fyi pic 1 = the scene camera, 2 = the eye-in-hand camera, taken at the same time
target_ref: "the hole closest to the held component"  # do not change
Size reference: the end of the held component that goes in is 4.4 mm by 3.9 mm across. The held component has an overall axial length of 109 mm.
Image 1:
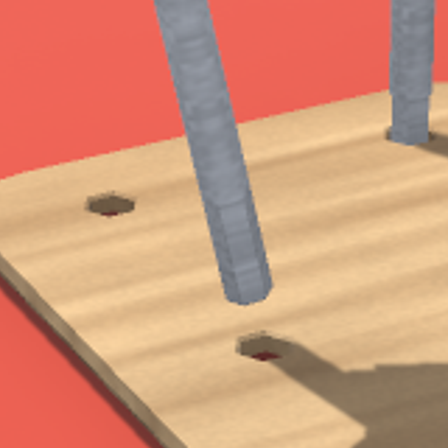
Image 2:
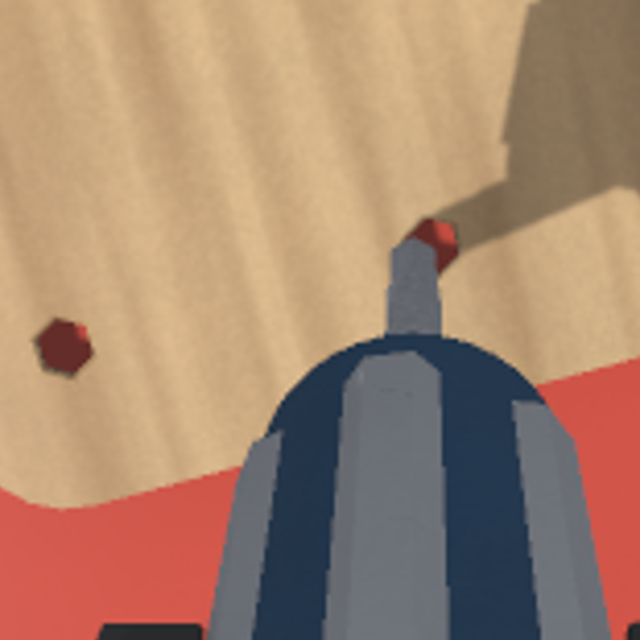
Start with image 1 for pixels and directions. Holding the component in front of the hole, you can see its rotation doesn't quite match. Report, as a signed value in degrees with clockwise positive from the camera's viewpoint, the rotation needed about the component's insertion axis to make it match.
-14 degrees
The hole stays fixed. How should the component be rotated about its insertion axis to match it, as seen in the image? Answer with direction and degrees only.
counterclockwise 14 degrees
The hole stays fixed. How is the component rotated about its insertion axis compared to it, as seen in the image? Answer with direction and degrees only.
clockwise 14 degrees
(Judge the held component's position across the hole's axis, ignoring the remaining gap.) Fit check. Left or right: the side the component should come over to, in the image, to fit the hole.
Right
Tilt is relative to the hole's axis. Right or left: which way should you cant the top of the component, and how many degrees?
Right, 11 degrees
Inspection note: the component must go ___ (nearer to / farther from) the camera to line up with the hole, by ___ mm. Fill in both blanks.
Nearer to, 2 mm
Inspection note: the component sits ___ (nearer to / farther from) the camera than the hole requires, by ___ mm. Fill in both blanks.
Farther from, 2 mm
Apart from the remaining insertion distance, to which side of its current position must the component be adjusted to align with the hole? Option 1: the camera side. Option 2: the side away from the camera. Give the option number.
1
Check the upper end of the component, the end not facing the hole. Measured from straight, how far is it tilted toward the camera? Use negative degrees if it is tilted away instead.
-2°
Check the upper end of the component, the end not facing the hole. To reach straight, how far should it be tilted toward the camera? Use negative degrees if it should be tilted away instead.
2°
